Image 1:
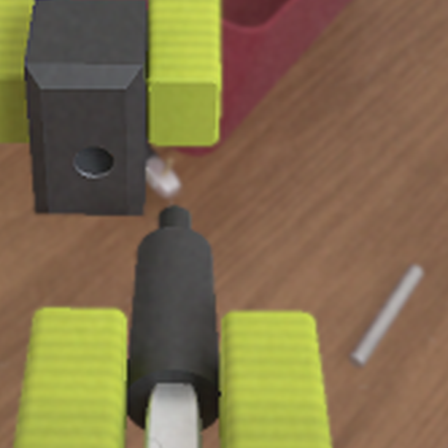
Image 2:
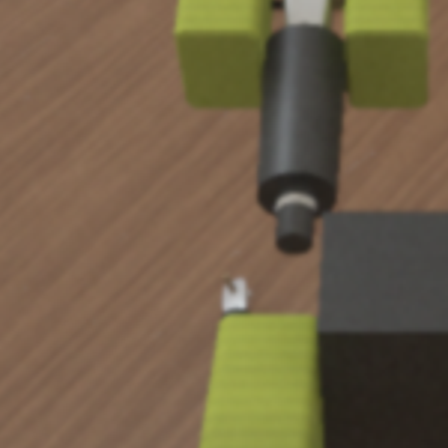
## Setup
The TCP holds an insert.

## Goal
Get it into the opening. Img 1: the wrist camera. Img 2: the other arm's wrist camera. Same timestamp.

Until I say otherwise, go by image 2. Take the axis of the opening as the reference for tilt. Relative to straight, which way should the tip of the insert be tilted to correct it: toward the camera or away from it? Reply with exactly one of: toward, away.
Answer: toward
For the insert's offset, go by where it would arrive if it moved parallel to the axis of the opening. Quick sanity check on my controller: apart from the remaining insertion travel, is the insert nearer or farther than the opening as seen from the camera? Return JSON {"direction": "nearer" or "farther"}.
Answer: {"direction": "farther"}
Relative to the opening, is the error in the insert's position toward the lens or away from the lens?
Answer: Away from the lens
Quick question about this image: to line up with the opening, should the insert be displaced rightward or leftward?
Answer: It should be displaced rightward.
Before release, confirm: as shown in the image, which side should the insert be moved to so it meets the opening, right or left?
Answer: Right
